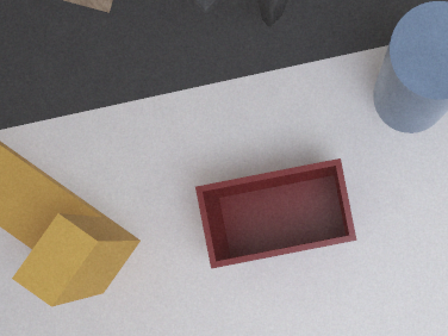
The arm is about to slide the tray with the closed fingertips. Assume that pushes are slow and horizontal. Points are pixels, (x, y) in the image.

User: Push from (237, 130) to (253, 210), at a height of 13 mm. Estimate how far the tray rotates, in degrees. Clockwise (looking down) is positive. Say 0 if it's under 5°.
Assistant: -29
